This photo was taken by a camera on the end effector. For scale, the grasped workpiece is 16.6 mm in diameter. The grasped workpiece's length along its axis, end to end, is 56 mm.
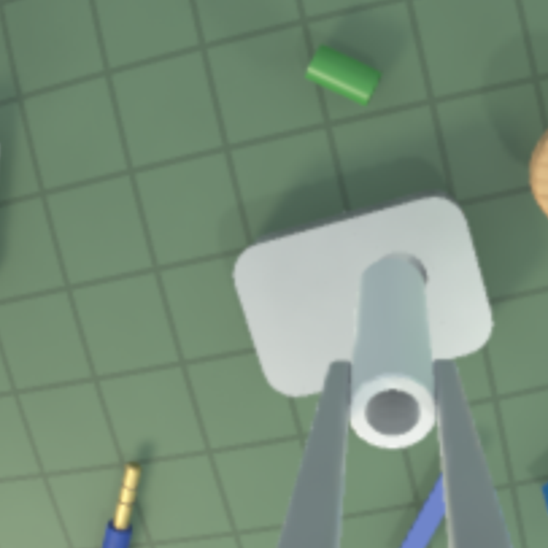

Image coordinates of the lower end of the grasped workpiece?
(391, 289)
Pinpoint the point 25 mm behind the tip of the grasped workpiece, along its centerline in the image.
(391, 337)
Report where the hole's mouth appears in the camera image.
(399, 279)
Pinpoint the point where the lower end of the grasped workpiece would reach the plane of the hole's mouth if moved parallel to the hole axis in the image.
(397, 234)
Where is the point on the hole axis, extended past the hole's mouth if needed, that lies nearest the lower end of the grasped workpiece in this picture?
(393, 348)
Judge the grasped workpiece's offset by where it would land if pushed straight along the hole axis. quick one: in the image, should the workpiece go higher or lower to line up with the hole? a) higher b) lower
b
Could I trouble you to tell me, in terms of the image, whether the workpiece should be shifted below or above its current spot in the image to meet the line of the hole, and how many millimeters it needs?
Below, 15.2 mm
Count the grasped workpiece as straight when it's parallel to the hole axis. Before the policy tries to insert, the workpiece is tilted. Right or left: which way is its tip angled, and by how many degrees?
Left, 2 degrees
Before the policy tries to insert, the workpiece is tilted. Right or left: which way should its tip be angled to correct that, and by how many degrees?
Right, 2 degrees
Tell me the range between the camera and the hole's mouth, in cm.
28.9 cm
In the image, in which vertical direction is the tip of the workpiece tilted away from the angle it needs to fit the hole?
Up
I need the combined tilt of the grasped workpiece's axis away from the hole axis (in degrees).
10
